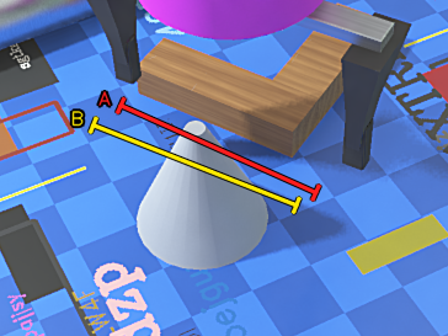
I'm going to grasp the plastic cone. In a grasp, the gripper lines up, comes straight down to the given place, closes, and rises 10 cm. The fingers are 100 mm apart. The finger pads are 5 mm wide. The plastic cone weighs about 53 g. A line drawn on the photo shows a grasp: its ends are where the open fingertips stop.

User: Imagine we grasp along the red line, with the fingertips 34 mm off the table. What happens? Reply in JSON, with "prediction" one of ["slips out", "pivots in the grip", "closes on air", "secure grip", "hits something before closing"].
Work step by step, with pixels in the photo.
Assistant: Open fingertips: [120, 105] and [315, 192]
Way in: clear.
The fingers overlap it by 8 mm from their tips.
They meet a corner or a slope.
That's too steep for friction to hold.
Answer: {"prediction": "slips out"}
